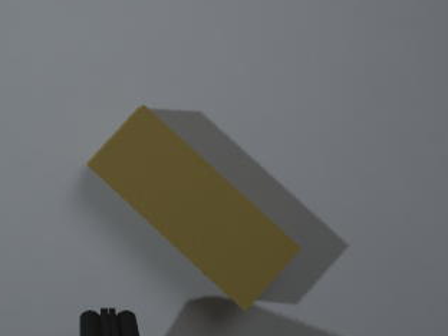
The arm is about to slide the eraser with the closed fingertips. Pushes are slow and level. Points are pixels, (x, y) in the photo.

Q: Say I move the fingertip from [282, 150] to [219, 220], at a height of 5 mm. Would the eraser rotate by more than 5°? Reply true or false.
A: true
